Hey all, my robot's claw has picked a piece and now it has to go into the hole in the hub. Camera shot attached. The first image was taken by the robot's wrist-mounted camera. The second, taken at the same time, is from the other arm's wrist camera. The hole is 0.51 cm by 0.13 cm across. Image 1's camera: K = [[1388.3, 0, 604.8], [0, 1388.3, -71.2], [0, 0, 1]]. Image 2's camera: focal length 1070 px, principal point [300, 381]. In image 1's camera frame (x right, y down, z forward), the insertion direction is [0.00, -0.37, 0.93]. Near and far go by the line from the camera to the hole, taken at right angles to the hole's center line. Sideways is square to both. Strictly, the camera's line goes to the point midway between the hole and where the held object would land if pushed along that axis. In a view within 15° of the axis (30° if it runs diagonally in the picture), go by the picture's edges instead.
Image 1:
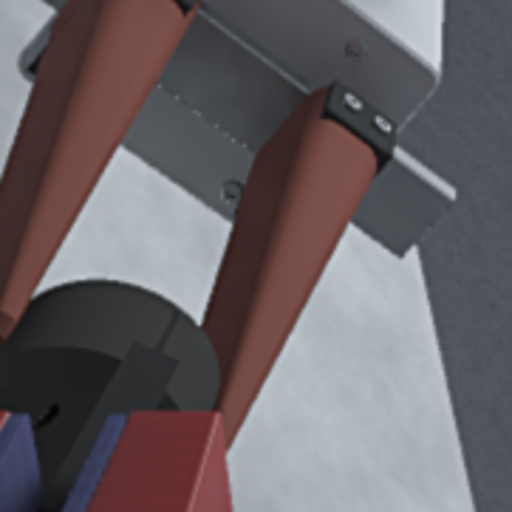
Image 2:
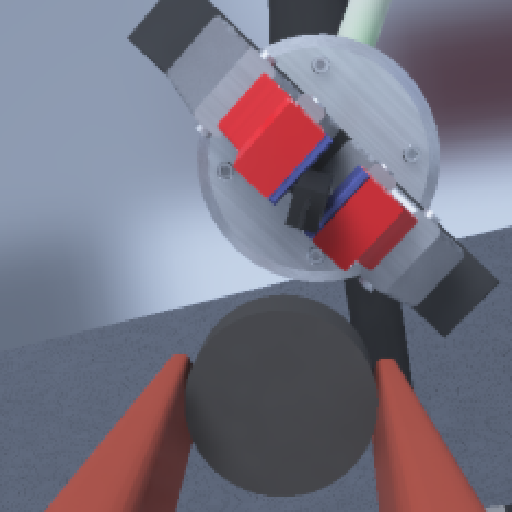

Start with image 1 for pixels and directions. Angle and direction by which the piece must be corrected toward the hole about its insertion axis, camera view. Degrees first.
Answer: 14° clockwise

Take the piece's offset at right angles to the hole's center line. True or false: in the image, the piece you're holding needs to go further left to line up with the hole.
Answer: True

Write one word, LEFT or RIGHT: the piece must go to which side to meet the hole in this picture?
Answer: LEFT

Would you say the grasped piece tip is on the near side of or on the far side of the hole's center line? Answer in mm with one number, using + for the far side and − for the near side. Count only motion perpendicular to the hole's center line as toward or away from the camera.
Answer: -22

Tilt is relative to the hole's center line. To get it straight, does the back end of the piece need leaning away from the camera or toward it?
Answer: Away from the camera

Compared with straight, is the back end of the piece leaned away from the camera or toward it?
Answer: Toward the camera
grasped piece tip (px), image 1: [171, 324]
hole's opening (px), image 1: [47, 418]
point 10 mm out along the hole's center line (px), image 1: [15, 478]
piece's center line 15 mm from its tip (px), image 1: [129, 403]
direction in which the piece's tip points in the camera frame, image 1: [0.01, -0.29, 0.96]
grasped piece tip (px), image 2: [301, 218]
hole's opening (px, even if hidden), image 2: [315, 362]
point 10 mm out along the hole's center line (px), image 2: [315, 348]
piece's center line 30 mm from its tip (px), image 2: [313, 193]
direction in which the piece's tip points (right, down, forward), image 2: [-0.08, 0.30, -0.95]
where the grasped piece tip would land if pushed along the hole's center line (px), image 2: [301, 219]
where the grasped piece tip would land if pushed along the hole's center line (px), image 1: [176, 314]
